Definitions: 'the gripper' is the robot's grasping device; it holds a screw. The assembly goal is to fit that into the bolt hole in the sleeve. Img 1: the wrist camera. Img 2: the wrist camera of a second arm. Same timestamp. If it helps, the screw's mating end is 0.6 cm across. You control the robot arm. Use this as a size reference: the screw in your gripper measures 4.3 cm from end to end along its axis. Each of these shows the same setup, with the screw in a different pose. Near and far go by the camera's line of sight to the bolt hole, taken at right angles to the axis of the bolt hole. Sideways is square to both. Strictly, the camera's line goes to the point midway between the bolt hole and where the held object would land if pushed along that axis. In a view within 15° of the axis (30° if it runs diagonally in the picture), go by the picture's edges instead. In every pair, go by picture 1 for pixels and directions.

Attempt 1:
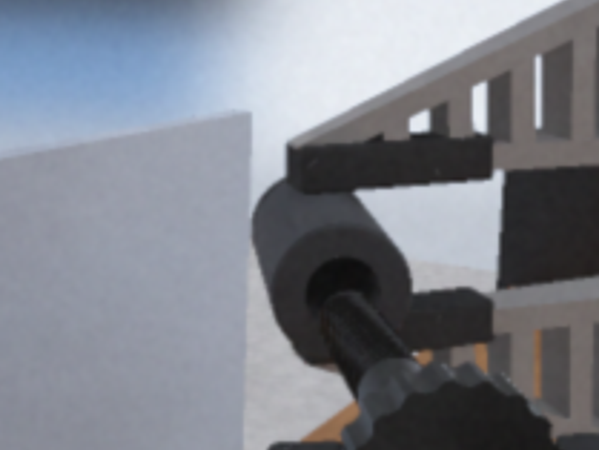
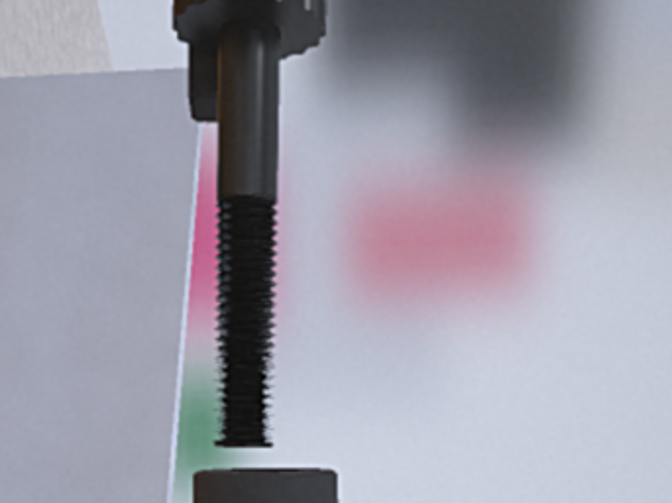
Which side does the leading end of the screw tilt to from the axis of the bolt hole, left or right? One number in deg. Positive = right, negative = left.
-2
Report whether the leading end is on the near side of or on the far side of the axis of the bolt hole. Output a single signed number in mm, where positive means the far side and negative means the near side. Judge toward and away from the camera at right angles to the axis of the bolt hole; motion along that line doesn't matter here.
1.9
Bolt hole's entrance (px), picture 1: (343, 293)
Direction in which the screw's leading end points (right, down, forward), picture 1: [-0.27, -0.13, 0.95]
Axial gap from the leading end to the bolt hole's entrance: 2.3 mm

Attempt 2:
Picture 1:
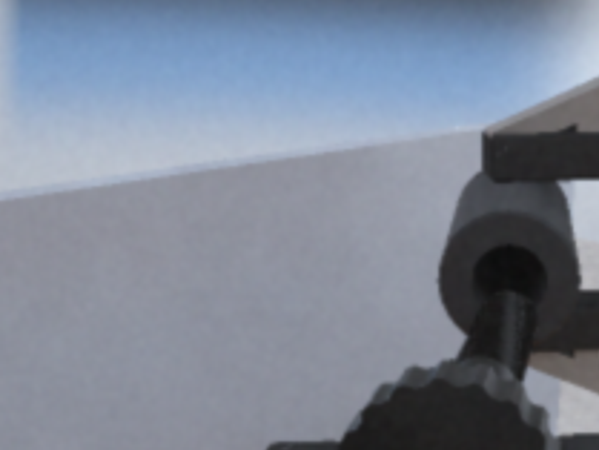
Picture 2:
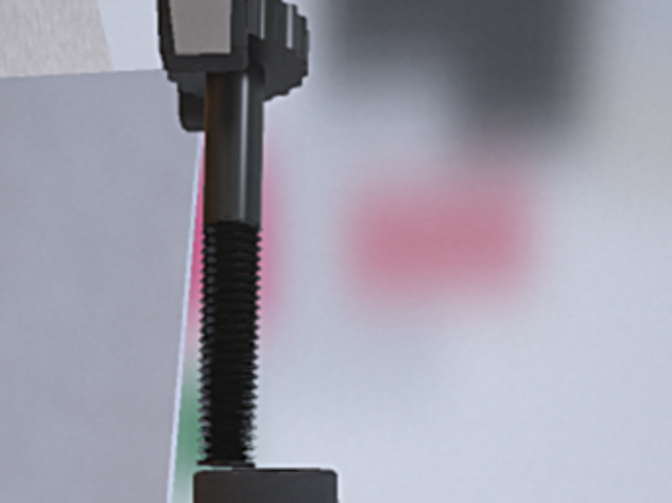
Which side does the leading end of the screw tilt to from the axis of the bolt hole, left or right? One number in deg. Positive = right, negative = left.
4
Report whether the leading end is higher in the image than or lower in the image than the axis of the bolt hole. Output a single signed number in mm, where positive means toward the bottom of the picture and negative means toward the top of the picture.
3.7
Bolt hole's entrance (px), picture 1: (509, 281)
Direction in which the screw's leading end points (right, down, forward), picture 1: [0.10, -0.13, 0.99]
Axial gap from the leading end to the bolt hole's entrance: 0.4 mm

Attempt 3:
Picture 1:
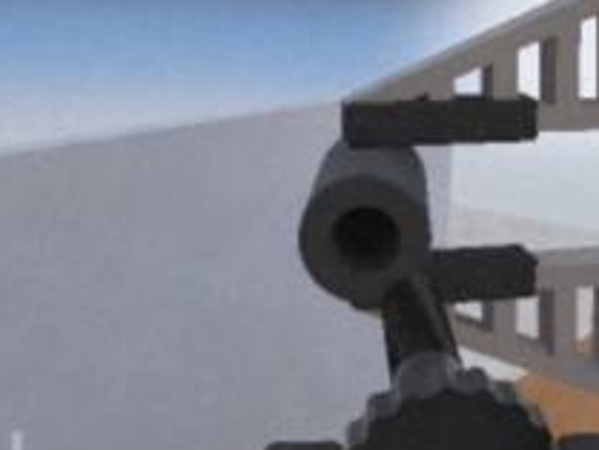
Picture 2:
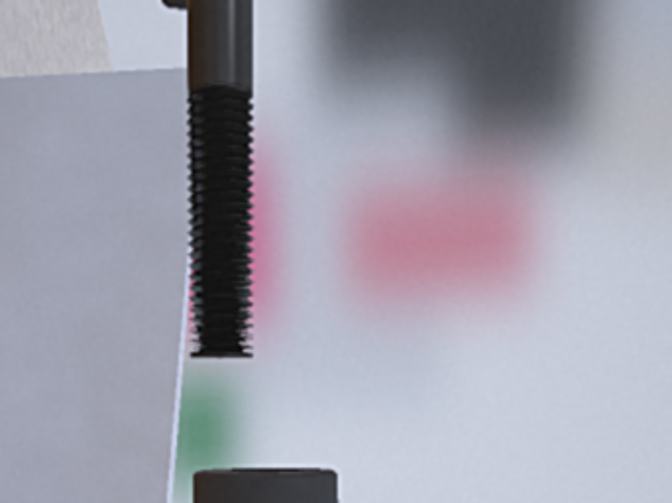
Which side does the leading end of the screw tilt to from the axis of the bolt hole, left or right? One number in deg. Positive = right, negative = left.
-3
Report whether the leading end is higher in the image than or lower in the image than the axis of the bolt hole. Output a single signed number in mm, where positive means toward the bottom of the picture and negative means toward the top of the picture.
3.8
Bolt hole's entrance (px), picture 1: (365, 240)
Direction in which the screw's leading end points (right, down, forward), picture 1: [-0.12, -0.17, 0.98]
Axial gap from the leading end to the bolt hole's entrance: 10.3 mm

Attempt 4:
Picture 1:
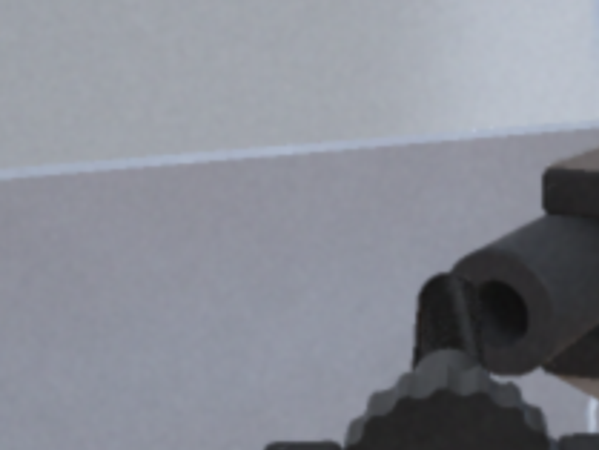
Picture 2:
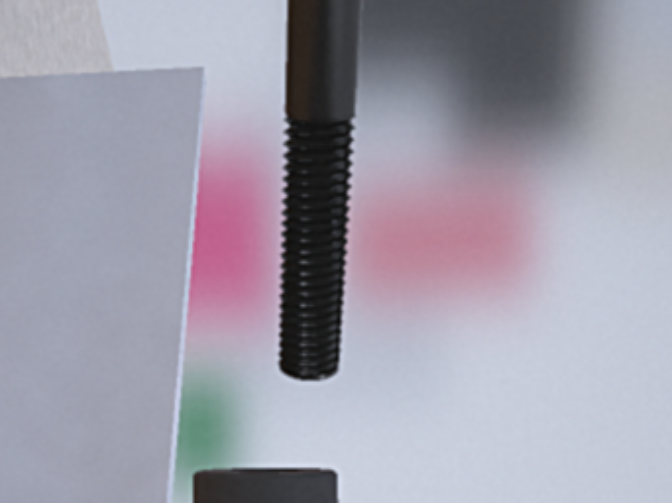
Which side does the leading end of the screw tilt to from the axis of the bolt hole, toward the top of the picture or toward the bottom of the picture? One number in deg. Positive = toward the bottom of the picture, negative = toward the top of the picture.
-15
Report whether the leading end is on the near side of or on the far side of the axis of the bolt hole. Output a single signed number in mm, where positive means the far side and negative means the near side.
-2.2
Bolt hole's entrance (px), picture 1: (497, 314)
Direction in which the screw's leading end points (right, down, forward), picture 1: [-0.04, -0.18, 0.98]
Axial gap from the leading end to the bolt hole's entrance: 9.6 mm

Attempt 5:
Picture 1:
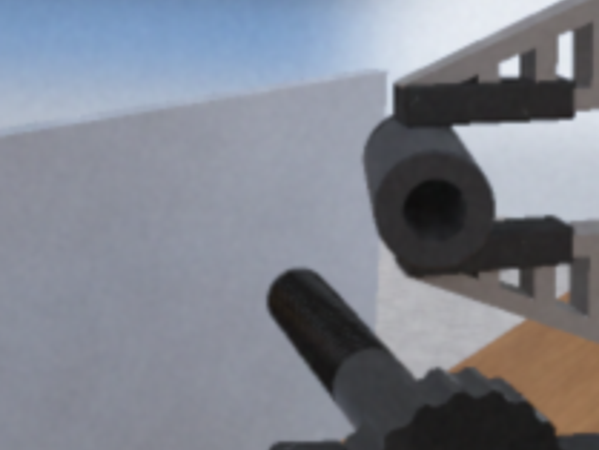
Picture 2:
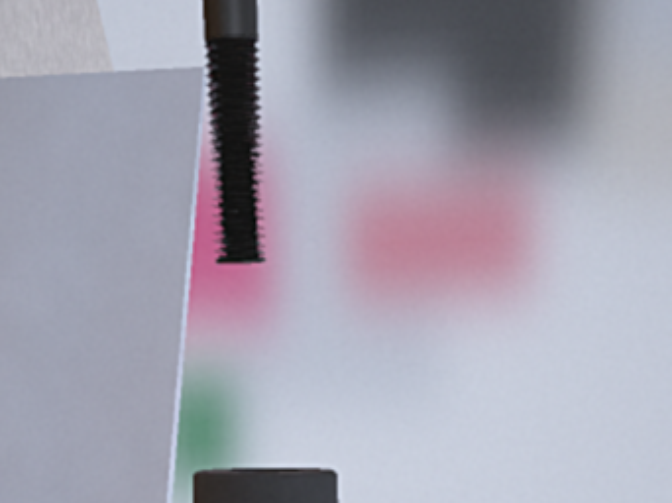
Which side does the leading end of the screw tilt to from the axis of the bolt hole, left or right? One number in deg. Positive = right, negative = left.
-15
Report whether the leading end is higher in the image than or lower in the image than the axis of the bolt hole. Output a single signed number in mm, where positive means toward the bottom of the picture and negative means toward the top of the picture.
2.6
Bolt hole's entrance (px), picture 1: (435, 210)
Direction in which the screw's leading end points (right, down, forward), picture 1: [-0.38, -0.20, 0.90]
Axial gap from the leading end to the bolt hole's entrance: 22.6 mm

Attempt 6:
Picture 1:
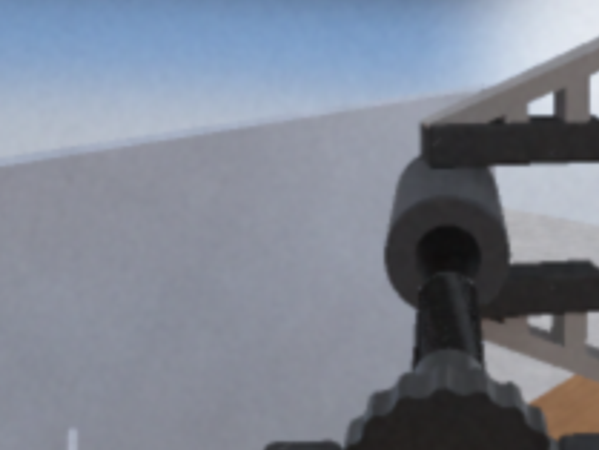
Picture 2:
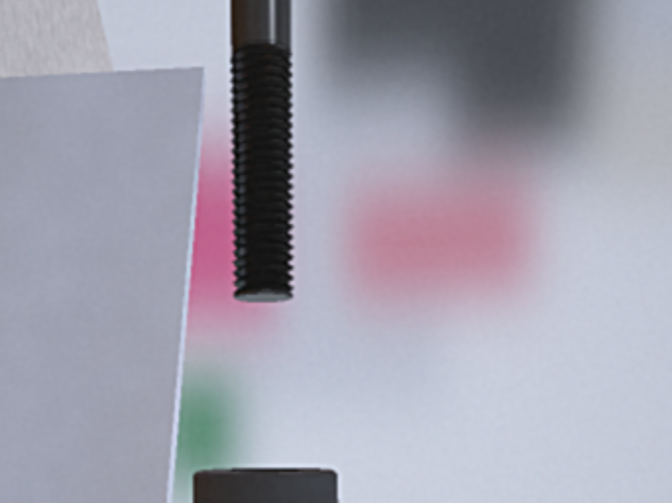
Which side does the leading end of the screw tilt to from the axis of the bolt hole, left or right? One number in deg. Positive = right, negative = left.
0
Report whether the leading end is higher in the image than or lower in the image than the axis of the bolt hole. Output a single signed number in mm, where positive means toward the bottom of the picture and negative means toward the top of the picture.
0.0
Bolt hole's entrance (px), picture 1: (447, 257)
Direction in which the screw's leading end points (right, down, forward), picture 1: [-0.04, -0.18, 0.98]
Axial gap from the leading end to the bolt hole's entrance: 16.3 mm
